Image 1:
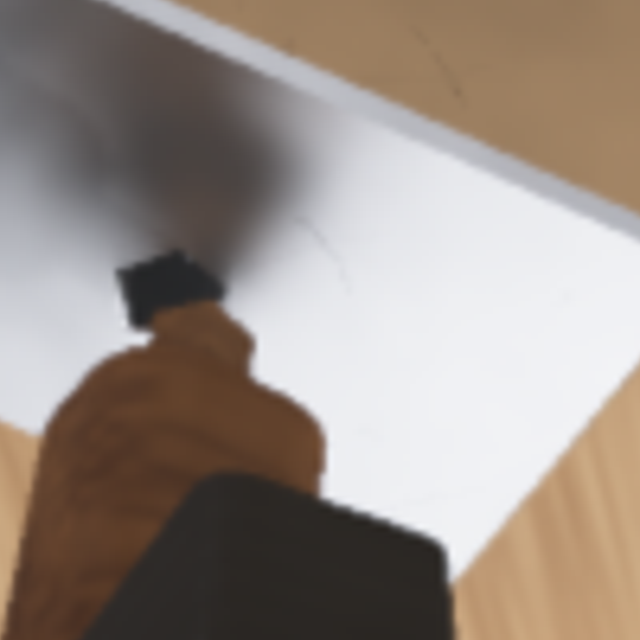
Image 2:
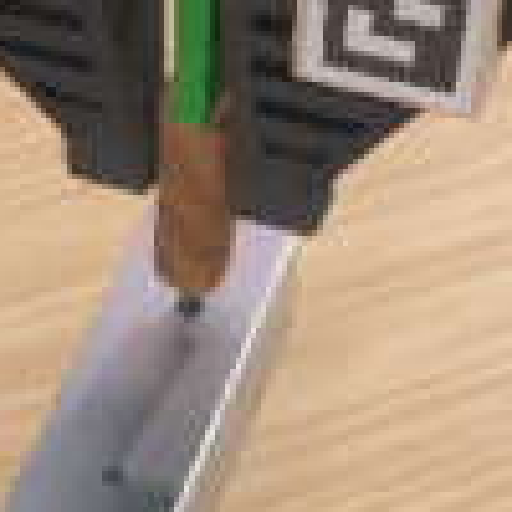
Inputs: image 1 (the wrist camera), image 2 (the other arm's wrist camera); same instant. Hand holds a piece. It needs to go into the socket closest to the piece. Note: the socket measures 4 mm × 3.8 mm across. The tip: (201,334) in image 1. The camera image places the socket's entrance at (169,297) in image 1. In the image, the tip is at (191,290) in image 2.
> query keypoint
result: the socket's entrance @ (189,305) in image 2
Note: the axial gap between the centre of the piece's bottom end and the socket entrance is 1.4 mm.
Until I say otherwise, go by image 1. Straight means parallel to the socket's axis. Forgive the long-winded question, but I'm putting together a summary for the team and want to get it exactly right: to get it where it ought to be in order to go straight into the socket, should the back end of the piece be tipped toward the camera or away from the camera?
Toward
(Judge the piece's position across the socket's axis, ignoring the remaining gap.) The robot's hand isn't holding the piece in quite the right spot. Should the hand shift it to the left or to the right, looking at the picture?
It should shift it to the left.
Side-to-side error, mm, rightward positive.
1.3 mm
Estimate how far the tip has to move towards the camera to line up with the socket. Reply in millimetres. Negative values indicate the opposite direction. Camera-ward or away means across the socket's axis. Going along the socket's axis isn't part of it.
+0.3
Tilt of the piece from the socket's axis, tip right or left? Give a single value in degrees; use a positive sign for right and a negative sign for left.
+2
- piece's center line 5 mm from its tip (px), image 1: (184,444)
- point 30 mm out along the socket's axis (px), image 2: (175,117)
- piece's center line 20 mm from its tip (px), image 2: (198,174)
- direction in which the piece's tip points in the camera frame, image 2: [-0.11, 0.44, 0.89]
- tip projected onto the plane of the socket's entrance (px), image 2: (191,297)
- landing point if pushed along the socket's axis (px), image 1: (204,307)
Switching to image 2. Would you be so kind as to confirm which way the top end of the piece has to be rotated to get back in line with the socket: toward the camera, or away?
Away
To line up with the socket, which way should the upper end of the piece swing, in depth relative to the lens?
Away from the lens
